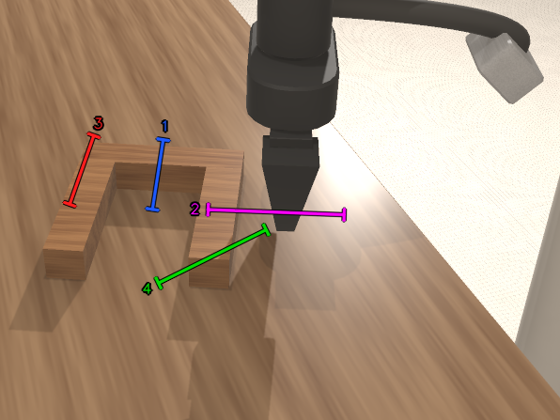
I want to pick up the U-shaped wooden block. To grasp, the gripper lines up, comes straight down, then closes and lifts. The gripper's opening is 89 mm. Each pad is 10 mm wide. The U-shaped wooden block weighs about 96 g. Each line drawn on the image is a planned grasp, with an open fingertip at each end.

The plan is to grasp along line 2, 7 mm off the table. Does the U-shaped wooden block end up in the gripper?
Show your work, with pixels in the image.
Open fingertips: (208, 209) and (344, 214)
Way in: a finger hits the U-shaped wooden block at (207, 195).
Answer: No
